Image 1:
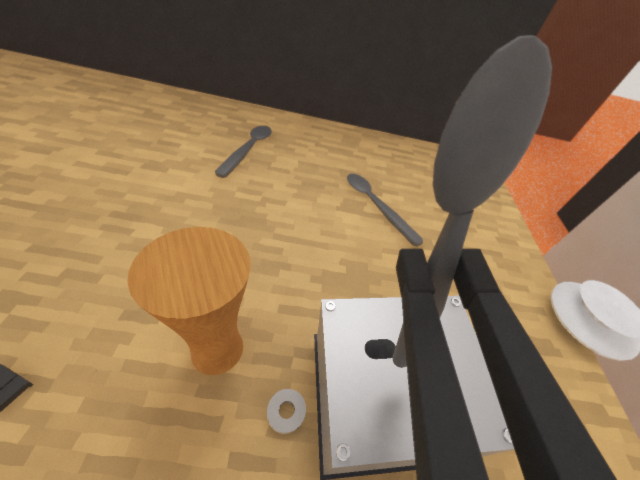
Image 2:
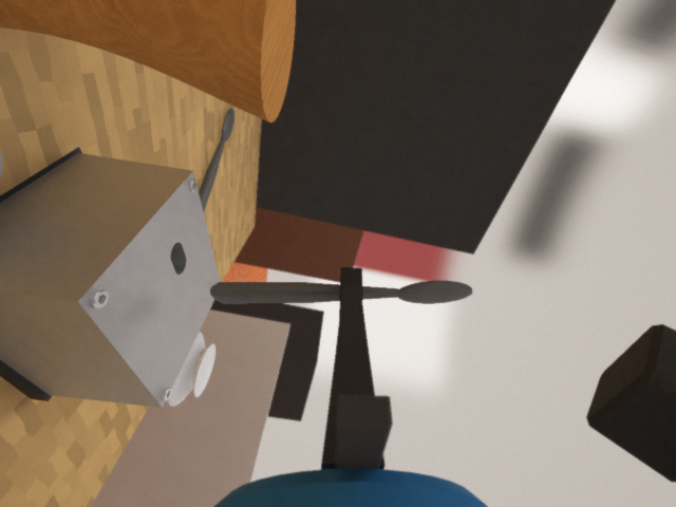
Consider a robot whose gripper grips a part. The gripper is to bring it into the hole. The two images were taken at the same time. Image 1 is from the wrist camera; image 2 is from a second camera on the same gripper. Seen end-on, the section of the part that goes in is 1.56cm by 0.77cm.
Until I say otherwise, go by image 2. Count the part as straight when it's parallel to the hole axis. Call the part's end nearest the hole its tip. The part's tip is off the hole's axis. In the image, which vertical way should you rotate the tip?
Up
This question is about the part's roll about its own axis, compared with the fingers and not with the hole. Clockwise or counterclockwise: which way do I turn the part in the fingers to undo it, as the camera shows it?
clockwise
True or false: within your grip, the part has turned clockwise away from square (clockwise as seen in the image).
False
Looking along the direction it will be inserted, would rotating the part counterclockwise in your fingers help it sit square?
No
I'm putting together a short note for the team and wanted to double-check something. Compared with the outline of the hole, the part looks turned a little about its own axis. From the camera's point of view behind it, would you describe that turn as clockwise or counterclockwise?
Counterclockwise
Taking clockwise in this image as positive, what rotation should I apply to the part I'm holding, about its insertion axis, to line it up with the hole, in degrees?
+14°
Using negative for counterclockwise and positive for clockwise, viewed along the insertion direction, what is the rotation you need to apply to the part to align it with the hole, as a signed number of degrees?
+14°
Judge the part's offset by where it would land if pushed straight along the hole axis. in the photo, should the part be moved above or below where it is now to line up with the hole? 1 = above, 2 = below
1
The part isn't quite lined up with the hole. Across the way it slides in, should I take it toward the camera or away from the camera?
away
